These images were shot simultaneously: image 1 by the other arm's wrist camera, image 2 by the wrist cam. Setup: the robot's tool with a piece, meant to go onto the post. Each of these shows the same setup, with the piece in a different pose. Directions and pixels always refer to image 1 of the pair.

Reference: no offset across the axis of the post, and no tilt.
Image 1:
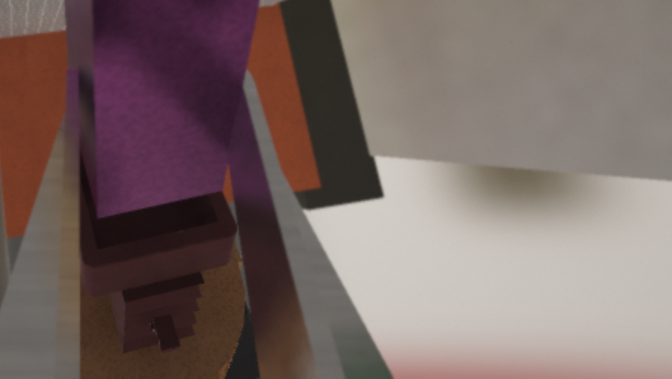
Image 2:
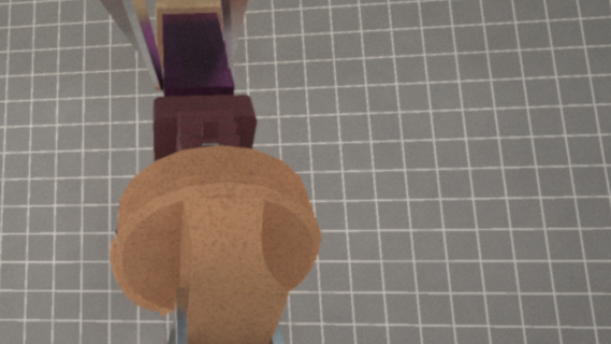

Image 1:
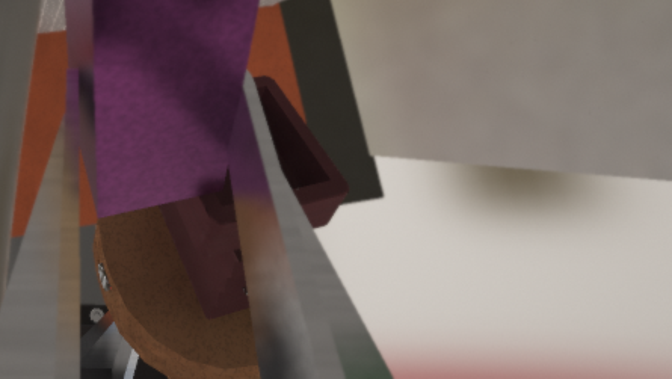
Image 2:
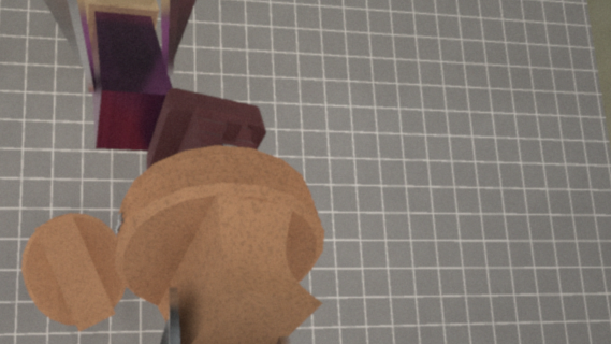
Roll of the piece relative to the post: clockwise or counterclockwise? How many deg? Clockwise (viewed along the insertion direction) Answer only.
5 degrees clockwise
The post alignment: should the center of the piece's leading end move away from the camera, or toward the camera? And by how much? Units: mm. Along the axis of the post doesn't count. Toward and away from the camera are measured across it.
10.8 mm toward
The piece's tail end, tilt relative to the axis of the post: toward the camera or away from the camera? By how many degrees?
3 degrees toward
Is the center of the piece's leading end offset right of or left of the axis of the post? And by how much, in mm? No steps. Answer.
21.2 mm right
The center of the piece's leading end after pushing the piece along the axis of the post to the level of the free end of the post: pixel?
[249, 127]

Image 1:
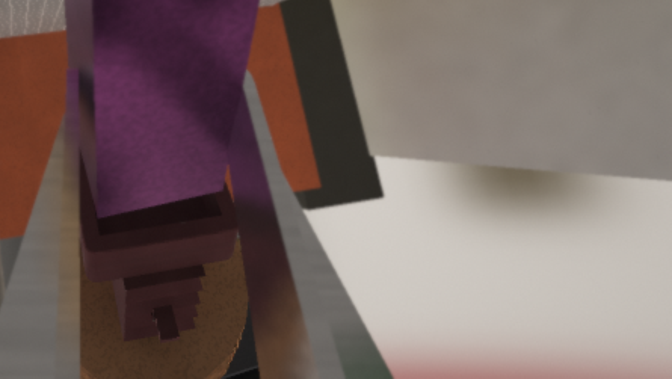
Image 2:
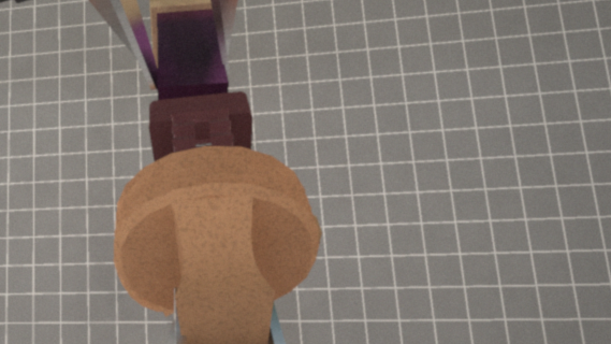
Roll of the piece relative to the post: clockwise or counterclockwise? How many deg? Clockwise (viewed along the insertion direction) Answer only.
3 degrees counterclockwise
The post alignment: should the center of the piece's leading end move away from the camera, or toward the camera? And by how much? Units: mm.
2.0 mm toward
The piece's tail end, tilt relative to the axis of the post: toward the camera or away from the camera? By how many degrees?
0 degrees
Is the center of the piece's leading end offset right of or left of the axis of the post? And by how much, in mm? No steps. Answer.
1.1 mm right
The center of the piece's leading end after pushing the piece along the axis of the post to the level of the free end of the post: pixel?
[147, 141]

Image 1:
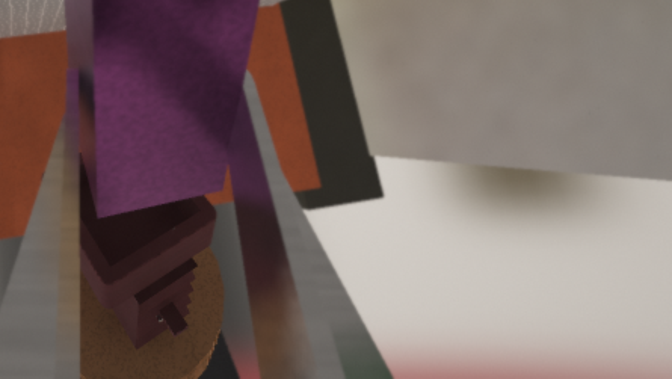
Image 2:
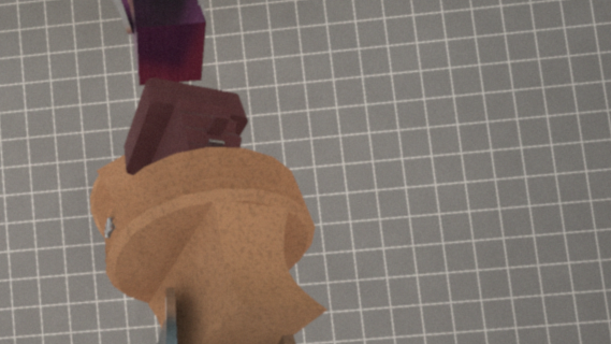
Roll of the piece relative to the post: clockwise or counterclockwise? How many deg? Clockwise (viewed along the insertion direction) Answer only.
18 degrees clockwise
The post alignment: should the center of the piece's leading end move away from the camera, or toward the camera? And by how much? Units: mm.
7.3 mm toward
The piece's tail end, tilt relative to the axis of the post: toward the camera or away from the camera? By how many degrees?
0 degrees
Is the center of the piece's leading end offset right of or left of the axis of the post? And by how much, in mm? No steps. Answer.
3.2 mm left
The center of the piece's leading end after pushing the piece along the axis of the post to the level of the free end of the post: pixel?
[128, 119]
